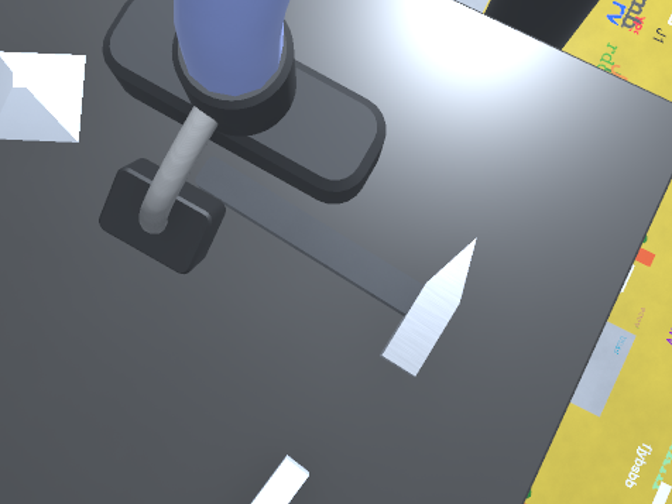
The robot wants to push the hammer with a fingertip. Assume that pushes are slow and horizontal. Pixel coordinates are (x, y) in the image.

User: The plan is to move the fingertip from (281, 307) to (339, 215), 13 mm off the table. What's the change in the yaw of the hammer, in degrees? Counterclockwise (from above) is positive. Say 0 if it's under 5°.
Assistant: -26
